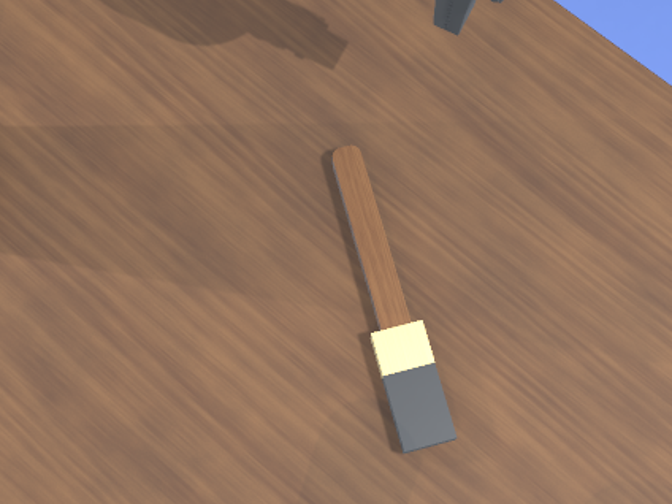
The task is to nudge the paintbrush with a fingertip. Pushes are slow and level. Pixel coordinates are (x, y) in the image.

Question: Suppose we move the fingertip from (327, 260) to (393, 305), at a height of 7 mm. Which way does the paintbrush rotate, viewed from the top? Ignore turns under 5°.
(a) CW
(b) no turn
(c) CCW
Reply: a
